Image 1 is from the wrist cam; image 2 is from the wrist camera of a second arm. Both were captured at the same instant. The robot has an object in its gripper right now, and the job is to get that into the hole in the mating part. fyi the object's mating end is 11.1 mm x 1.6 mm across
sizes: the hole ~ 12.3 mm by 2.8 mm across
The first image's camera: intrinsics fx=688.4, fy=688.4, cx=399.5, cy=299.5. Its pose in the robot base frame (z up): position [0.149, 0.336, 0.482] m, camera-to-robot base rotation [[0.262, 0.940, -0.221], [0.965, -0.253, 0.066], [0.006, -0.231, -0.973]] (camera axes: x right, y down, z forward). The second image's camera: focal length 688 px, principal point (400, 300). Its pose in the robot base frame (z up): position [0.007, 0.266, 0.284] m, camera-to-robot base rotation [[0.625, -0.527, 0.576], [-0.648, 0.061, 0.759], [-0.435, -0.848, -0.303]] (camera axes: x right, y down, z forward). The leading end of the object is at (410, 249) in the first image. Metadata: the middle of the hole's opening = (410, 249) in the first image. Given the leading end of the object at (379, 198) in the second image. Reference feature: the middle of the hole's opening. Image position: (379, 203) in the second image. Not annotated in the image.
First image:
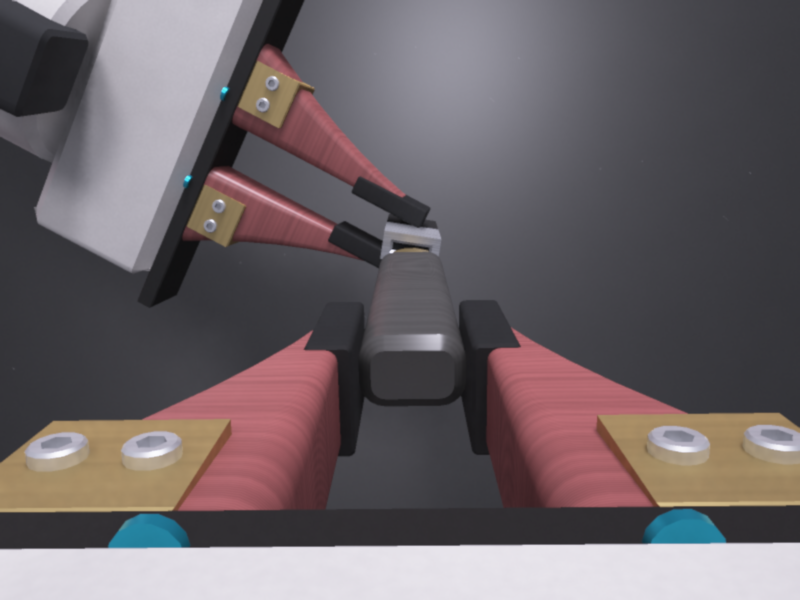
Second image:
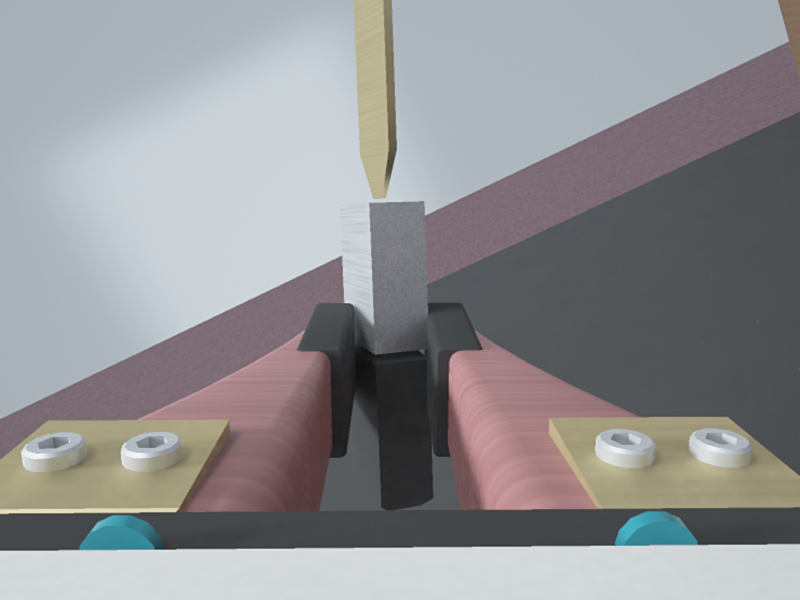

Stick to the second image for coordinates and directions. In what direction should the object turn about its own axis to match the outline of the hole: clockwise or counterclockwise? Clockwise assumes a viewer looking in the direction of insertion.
Clockwise

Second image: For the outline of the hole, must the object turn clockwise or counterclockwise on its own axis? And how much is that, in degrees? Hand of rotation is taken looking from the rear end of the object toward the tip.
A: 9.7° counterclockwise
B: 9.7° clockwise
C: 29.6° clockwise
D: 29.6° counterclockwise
B

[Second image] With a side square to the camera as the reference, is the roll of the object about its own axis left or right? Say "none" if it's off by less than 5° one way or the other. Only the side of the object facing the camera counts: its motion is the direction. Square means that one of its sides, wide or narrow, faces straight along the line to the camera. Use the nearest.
Right
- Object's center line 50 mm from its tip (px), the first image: (411, 279)
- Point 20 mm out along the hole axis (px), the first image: (410, 259)
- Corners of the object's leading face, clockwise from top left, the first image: (405, 248), (415, 248), (416, 250), (405, 250)
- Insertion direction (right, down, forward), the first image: [0.01, -0.23, 0.97]
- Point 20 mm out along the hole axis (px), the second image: (375, 85)
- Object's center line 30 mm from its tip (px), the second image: (372, 20)
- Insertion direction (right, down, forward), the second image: [0.03, 0.99, 0.13]
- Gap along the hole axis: 0.08 cm
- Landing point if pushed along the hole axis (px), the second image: (379, 203)
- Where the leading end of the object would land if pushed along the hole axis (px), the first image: (410, 249)
